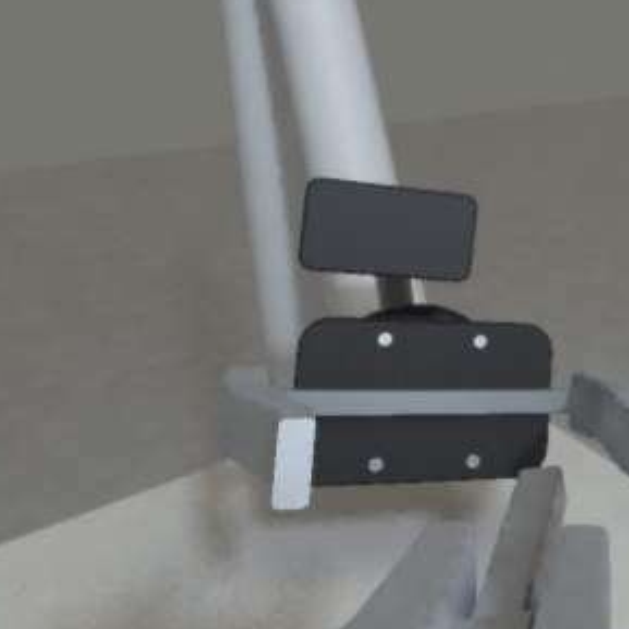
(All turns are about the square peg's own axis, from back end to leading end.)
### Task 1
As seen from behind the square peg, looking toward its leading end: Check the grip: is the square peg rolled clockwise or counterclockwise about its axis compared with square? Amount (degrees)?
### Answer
10° counterclockwise
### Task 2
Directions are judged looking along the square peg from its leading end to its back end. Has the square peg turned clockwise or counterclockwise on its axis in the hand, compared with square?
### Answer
Clockwise
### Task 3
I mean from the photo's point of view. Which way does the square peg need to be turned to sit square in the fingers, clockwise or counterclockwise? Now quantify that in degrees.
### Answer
10° clockwise
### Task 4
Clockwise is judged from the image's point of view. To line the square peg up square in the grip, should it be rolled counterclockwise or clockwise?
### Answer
Clockwise
